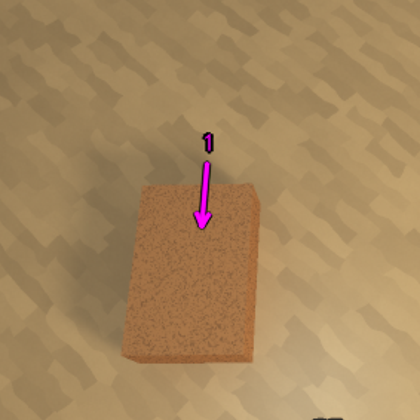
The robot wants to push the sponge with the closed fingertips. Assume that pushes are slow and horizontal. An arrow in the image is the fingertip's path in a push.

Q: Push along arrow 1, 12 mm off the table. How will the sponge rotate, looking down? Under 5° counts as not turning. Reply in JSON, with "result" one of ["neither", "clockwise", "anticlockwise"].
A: {"result": "neither"}
